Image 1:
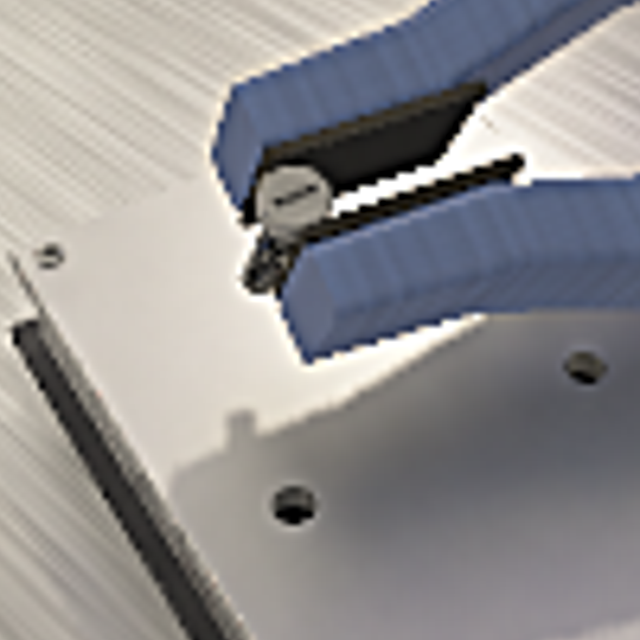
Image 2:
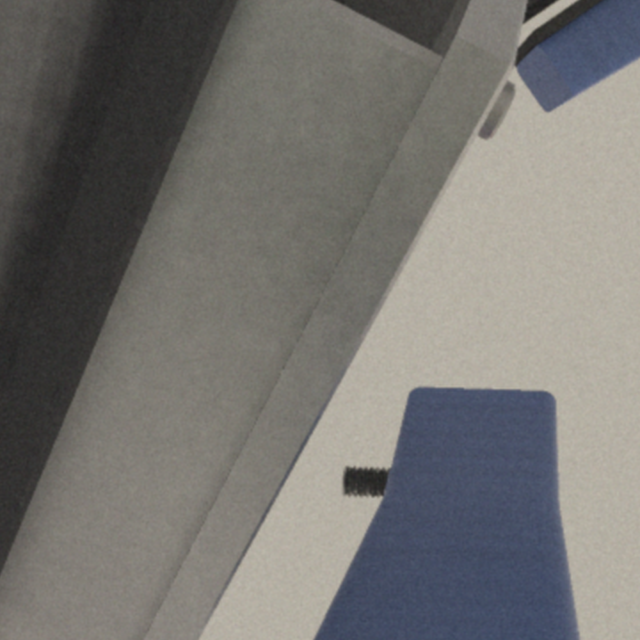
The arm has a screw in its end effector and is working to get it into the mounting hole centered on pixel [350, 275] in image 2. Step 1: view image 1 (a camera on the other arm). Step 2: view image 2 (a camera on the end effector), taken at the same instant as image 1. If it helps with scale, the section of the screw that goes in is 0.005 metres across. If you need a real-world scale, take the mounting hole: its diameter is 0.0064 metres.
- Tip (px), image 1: (257, 279)
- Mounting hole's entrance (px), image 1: (293, 505)
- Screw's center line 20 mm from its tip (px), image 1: (281, 228)
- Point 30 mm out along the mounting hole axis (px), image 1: (291, 360)
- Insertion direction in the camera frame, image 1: [0.03, 0.65, 0.76]
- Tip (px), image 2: (344, 481)
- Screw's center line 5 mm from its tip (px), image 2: (375, 482)
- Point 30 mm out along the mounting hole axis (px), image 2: (521, 357)
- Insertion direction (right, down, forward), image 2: [-0.89, -0.45, -0.12]
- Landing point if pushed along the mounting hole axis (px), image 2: (265, 445)
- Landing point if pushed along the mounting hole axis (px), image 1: (260, 344)
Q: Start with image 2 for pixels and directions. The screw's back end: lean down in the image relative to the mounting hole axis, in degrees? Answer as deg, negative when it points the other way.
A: -22
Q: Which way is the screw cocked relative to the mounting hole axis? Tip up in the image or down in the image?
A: Down
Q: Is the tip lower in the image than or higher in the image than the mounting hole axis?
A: Lower
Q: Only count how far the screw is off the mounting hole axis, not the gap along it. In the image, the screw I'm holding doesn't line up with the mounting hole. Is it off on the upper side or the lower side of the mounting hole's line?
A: lower
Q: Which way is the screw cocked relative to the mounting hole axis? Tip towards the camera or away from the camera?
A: Away
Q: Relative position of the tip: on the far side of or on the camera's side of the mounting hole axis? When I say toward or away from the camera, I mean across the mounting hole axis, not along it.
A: Far side
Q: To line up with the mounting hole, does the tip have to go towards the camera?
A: Yes
